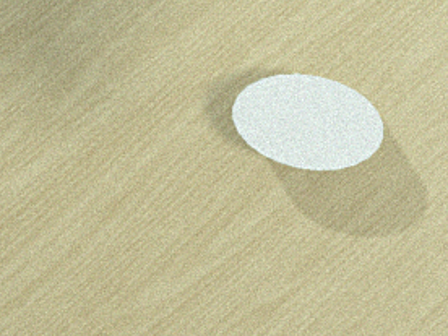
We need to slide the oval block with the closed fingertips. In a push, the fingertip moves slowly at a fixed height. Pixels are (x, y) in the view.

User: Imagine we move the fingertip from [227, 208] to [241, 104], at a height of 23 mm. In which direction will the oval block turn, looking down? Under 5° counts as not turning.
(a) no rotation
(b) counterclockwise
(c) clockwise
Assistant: c
